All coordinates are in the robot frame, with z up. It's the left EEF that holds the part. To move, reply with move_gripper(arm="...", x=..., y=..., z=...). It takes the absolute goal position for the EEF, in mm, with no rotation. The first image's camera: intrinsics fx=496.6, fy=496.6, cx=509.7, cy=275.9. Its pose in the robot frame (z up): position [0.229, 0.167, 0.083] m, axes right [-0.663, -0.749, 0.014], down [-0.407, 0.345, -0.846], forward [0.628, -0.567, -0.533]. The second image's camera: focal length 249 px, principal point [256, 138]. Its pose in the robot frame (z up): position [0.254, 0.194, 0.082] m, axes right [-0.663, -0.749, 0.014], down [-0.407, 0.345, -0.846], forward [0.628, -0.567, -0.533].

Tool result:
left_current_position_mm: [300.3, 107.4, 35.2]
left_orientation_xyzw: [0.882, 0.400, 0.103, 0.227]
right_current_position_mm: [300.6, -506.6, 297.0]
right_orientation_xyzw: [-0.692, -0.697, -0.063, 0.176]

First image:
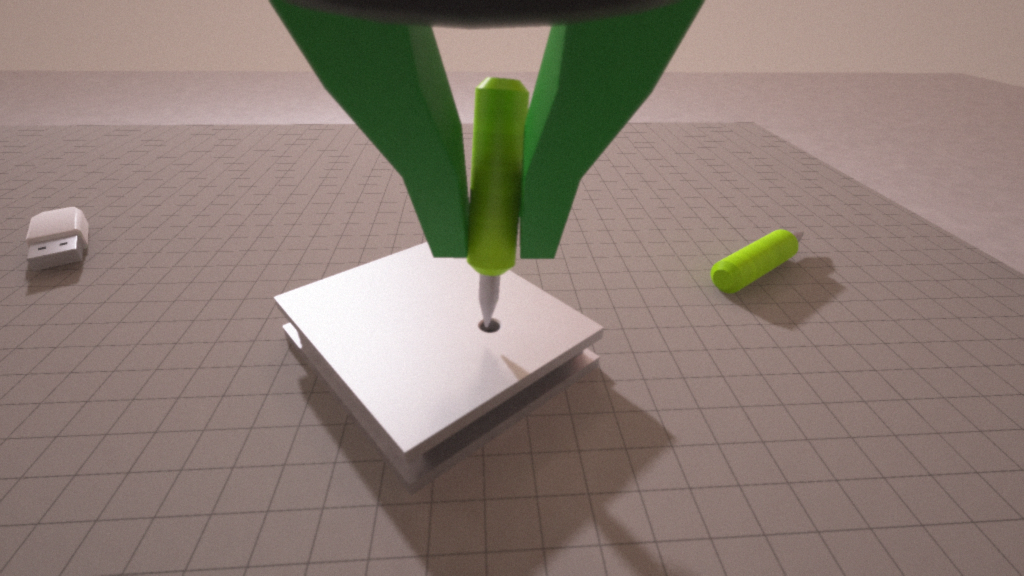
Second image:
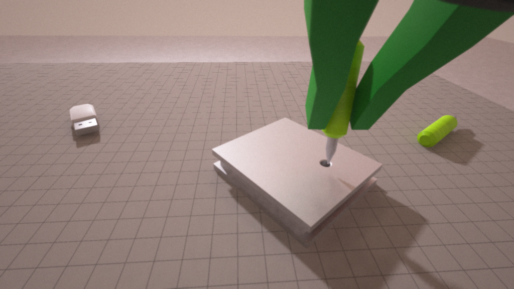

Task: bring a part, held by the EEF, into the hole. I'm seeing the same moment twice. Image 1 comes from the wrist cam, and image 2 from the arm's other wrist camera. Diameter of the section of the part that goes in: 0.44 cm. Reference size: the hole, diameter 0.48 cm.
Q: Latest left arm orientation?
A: [0.882, 0.400, 0.103, 0.227]
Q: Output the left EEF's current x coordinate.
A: 300.3
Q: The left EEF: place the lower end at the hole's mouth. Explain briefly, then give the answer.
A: Now at [300.3, 107.4, 35.2]
Move by [3.2, -3.6, -3.3]
x: 300.3 + 3.2 = 303.5
y: 107.4 - 3.6 = 103.8
z: 35.2 - 3.3 = 31.9
So: move_gripper(arm="left", x=303.5, y=103.8, z=31.9)
